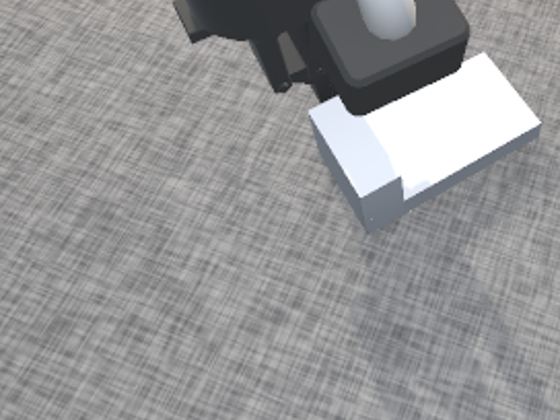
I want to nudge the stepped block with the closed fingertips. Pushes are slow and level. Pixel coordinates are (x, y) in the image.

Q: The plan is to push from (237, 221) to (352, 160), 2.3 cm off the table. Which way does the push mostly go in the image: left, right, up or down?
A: right

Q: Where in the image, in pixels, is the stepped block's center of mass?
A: (410, 142)

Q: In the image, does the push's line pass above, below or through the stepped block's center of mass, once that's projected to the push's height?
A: Through it

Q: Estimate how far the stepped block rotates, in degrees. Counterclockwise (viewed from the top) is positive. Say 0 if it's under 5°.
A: 0
